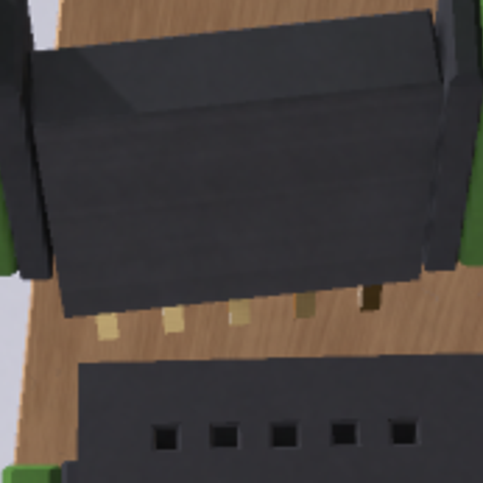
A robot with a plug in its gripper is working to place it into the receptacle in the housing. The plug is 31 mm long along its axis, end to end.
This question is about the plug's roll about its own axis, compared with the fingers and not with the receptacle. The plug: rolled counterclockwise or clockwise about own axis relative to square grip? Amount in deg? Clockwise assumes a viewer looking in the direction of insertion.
6° counterclockwise

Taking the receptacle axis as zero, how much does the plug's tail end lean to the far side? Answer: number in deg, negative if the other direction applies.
-2

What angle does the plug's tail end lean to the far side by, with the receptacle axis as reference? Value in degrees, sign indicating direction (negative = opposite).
-2

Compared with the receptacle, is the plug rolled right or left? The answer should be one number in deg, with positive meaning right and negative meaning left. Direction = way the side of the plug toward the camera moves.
6

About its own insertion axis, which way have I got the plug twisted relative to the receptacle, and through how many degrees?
Counterclockwise, through 6 degrees.
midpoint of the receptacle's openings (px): (285, 434)
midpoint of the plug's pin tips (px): (238, 316)
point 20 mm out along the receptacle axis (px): (285, 305)
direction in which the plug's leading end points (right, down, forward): [0.03, 0.35, 0.94]
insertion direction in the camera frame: [0.03, 0.39, 0.92]
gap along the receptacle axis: 18.3 mm
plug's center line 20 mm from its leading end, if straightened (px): (233, 159)
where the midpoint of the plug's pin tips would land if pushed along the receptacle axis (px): (242, 433)
